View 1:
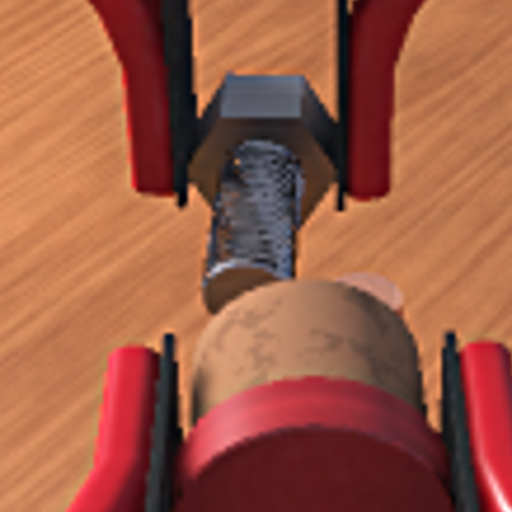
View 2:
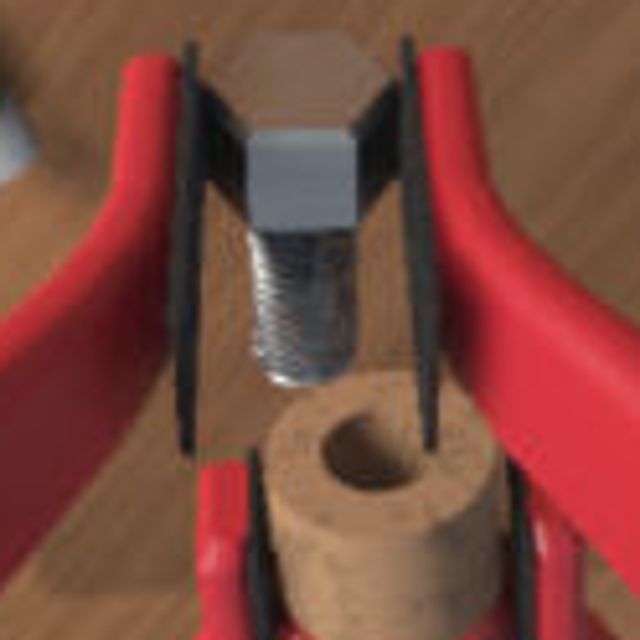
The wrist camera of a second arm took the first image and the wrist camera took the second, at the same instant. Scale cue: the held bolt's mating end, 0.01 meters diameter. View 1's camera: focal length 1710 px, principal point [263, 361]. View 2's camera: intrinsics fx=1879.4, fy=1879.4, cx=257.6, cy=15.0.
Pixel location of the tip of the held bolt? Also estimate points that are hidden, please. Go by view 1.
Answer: [246, 299]

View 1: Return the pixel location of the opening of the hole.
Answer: [305, 373]

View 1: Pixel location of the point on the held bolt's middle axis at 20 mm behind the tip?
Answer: [259, 187]

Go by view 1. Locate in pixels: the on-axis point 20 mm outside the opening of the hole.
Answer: [300, 261]

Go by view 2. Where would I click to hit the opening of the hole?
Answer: [378, 449]

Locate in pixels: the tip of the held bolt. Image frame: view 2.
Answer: [306, 352]

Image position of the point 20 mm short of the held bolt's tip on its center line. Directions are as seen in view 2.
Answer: [302, 192]

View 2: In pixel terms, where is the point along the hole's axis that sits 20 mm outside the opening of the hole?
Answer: [361, 292]

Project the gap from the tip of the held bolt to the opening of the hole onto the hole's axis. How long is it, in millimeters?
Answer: 13.2 mm

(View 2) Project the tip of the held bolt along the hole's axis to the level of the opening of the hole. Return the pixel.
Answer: [319, 453]

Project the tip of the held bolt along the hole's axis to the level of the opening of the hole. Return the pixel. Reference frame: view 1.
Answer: [246, 375]

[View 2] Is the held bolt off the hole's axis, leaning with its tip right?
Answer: No

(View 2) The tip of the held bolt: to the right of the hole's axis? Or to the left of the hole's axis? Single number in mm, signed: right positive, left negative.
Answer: -5.8

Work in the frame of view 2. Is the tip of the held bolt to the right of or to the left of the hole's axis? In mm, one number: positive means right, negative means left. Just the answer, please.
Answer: -5.8

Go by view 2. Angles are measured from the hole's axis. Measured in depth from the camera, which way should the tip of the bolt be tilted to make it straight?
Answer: Toward the camera

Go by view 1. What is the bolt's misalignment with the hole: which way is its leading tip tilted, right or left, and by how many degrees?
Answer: Left, 5 degrees

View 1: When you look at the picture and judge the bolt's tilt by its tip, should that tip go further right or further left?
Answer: The tip should go further right.
